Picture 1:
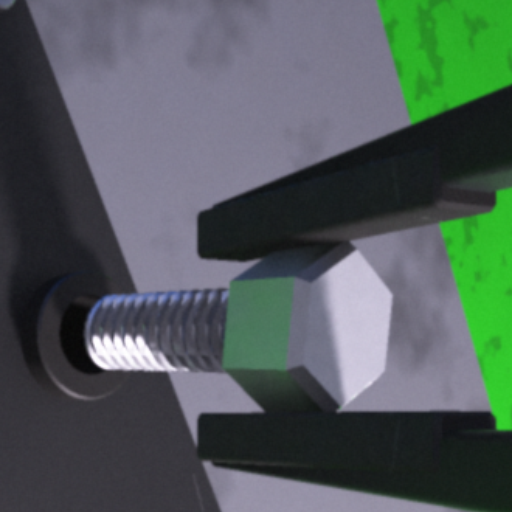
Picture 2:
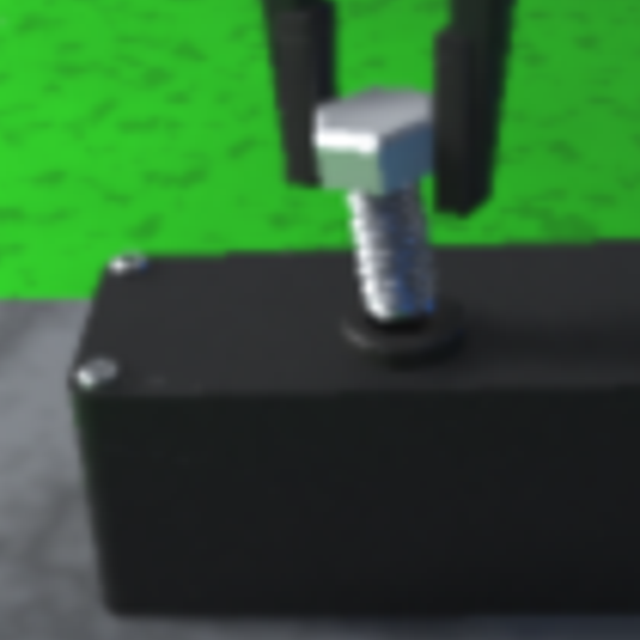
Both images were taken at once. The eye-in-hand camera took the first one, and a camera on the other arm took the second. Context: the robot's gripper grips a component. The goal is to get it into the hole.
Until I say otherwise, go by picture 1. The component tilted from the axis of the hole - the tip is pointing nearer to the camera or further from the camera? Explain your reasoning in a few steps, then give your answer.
If it were straight, the component would be seen about 45° from end-on
It's seen about 49° from end-on
Its tail end leans 49 - 45 = 4° further from the camera, so its tip points nearer to the camera
Answer: Nearer
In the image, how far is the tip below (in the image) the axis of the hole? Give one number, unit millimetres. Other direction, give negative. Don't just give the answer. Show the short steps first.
Tip at [110, 332], hole at [91, 334]
Gap along the axis ≈ 3.6 mm
Pushed straight in, it lands at [92, 334]
Its miss has a component of 0.4 px toward the top of the picture
Scale that way ≈ 6.2 px/mm
Offset = 0.4 / 6.2 = 0.1 mm
Answer: -0.1
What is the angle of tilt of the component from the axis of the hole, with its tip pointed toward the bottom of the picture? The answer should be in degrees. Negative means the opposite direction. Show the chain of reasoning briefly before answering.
Tip at [110, 332]
30 mm back along its center line: [307, 329]
If it were straight, that would be at [295, 309]
The difference has a component of 21.6 px toward the bottom of the picture
At about 8.04 px/mm, that's 21.6 / 8.04 = 2.7 mm
Its tail end leans asin(2.7 / 30) = 5° that way, so its tip points toward the top of the picture
Answer: -5
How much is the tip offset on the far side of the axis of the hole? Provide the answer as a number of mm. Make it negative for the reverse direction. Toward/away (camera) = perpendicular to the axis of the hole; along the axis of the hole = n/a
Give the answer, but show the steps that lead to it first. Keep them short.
Picture 1: tip at [110, 332], hole at [91, 334]
Picture 2: tip at [403, 299], hole at [404, 316]
Let g be the gap along the axis, d the offset away from picture 1's camera, and s the offset downward in picture 1
s ≈ -0.1 mm
In picture 1 it looks 2.7 mm out along the axis: 0.69 g + 0.72 d = 2.7
In picture 2 it looks 3.0 mm out along the axis: 0.86 g - 0.47 d + 0.18 s = 3.0
Solving: g = 3.6 mm, d = 0.3 mm
Answer: 0.3
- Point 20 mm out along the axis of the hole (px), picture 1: [198, 321]
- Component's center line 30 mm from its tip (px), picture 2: [378, 139]
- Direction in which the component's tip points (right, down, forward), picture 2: [0.20, 0.81, 0.55]
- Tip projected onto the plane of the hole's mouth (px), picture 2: [403, 317]
